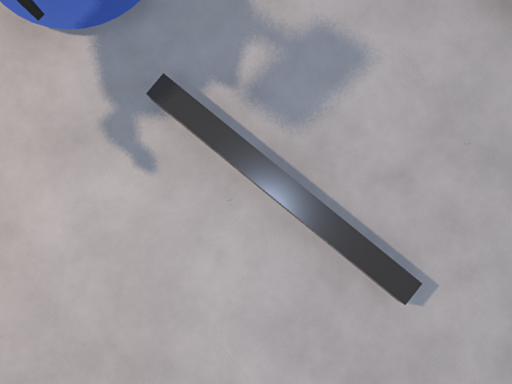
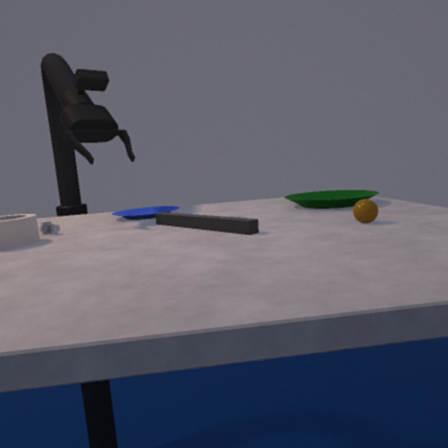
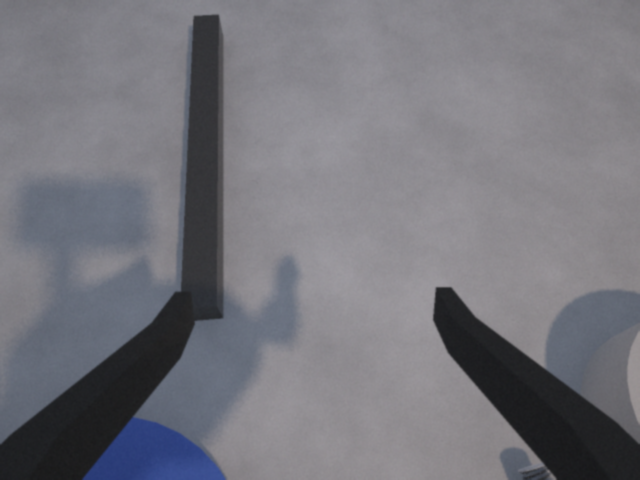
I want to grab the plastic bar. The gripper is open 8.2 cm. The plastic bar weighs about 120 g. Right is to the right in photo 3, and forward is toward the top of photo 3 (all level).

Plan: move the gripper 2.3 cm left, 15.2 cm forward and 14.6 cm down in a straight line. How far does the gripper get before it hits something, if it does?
About 16.4 cm
